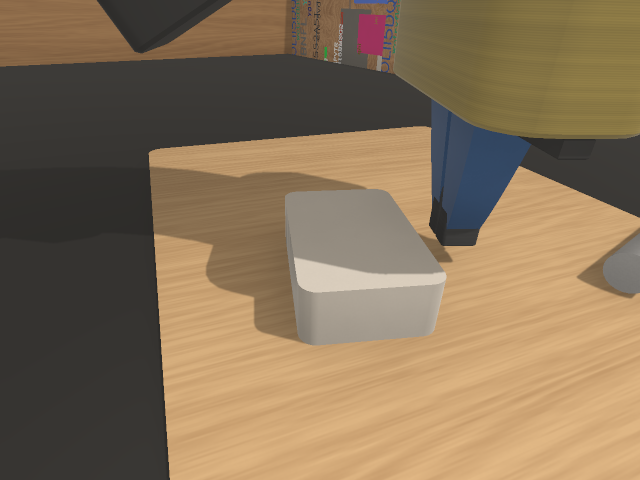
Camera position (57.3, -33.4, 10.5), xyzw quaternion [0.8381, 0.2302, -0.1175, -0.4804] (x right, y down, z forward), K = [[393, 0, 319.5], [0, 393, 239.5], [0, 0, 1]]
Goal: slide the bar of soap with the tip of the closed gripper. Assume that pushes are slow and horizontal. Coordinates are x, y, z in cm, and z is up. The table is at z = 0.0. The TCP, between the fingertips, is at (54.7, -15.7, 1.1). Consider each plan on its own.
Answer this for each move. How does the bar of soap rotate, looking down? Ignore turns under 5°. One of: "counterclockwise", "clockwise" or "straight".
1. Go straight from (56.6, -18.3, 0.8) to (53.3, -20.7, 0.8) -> clockwise
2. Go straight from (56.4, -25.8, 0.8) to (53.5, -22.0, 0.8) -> straight
